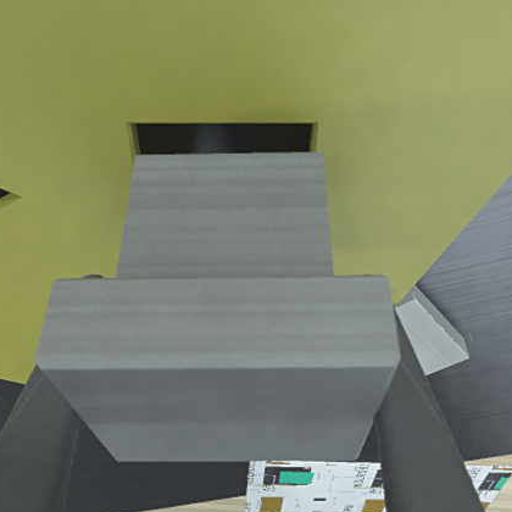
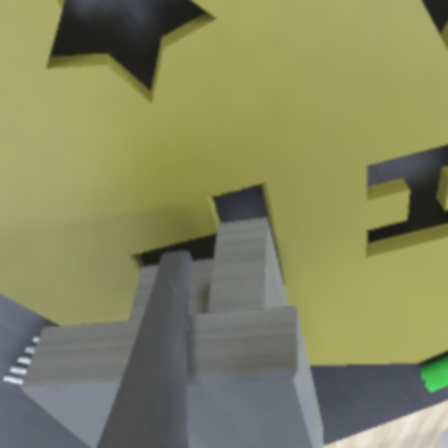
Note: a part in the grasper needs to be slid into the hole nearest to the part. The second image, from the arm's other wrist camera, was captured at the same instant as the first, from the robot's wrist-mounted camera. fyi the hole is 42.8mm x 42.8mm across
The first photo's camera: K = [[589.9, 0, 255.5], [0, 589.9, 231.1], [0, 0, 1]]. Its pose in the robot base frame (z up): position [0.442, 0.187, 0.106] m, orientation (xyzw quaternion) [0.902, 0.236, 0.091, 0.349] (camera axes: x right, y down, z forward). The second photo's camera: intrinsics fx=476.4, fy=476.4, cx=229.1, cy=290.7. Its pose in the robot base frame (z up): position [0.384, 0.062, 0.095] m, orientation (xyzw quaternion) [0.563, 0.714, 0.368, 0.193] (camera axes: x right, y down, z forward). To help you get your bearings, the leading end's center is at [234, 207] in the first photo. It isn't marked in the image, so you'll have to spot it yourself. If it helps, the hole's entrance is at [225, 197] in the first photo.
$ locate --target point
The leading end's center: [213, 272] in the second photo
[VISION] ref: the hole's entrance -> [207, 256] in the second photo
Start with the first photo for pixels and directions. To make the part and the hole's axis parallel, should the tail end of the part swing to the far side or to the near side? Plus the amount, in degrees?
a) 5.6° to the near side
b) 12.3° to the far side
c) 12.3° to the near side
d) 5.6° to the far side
c
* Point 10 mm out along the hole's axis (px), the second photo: [211, 280]
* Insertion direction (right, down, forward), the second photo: [-0.14, -0.74, 0.65]
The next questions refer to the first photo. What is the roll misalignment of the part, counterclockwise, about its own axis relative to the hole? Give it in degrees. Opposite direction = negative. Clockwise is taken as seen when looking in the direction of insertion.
1.4
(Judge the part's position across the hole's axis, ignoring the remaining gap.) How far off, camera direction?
0.8 mm too close to the camera.
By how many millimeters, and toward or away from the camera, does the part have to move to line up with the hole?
0.8 mm away from the camera.
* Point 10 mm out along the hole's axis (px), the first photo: [223, 222]
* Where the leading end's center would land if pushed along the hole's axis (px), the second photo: [211, 261]
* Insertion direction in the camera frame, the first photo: [0.00, -0.67, 0.74]
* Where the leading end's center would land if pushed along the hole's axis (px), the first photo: [234, 195]
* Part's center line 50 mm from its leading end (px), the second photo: [194, 426]
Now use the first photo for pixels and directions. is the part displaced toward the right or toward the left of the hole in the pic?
toward the right
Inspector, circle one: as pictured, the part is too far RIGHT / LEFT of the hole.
Right
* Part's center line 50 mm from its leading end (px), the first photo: [228, 404]
